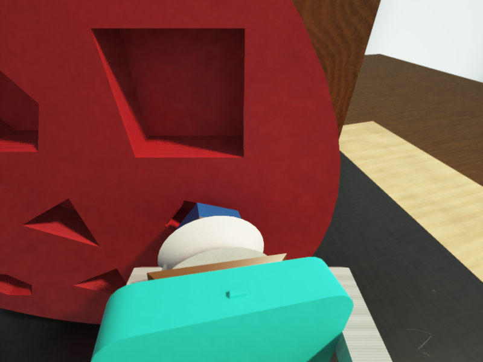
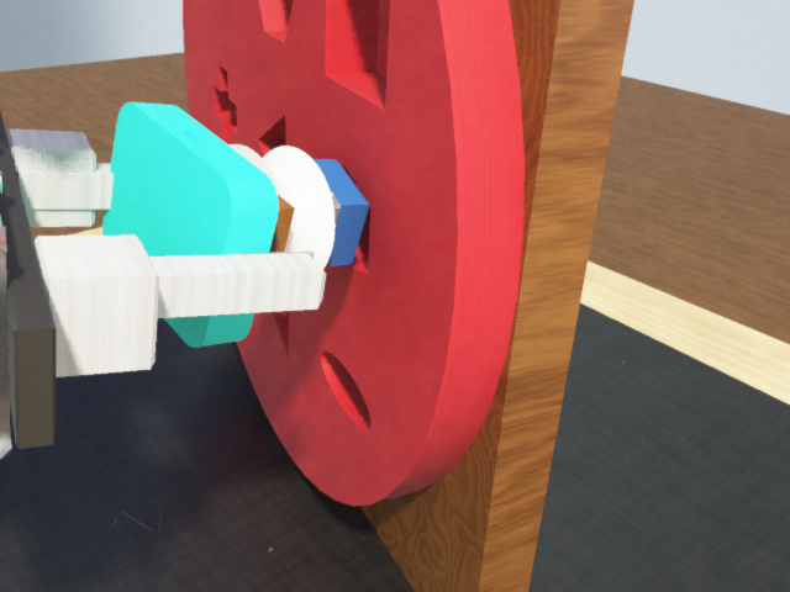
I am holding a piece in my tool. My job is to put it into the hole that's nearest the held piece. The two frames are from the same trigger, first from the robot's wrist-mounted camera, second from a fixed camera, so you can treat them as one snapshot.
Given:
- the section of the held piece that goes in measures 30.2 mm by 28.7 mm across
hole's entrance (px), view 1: (201, 225)
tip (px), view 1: (208, 228)
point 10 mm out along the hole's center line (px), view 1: (198, 242)
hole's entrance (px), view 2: (349, 222)
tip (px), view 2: (335, 215)
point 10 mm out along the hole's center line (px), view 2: (317, 227)
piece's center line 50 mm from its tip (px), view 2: (178, 220)
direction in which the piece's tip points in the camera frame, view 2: [0.73, -0.09, 0.68]
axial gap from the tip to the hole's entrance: 6.3 mm
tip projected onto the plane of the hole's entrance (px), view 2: (355, 212)
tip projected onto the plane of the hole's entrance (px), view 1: (209, 218)
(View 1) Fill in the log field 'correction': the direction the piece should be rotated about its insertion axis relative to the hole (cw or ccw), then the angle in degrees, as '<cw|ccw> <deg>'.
ccw 5.8
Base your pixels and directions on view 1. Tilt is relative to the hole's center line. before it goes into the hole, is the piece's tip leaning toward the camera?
no
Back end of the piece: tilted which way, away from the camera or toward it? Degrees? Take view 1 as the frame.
Toward the camera, 14.1°
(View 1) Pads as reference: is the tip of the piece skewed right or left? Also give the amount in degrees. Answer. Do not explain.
left, 14.3°
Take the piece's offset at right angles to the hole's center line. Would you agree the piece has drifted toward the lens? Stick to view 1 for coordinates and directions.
Yes
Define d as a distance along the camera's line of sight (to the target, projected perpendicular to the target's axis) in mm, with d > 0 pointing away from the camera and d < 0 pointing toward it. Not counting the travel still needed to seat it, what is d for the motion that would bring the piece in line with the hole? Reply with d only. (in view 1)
6.0
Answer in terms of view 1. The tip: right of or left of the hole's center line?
right
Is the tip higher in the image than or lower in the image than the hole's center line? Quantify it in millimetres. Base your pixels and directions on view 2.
higher, 2.8 mm
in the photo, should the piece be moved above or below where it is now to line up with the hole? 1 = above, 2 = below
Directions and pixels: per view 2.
2
